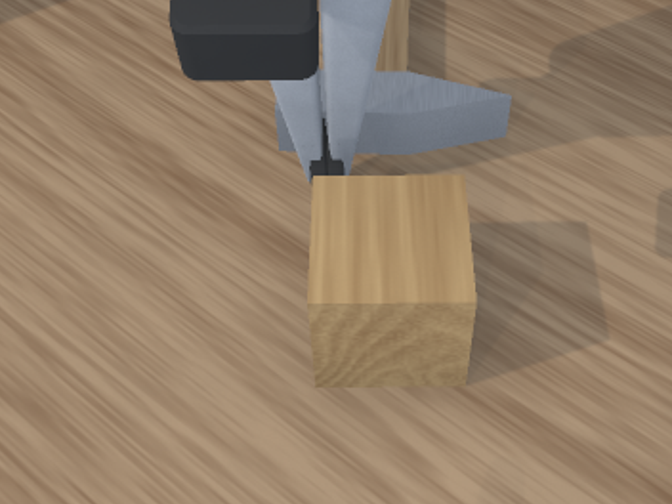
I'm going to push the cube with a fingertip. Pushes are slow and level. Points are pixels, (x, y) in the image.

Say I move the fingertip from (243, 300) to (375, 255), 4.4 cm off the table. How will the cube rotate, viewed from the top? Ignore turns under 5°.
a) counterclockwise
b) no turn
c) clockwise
b
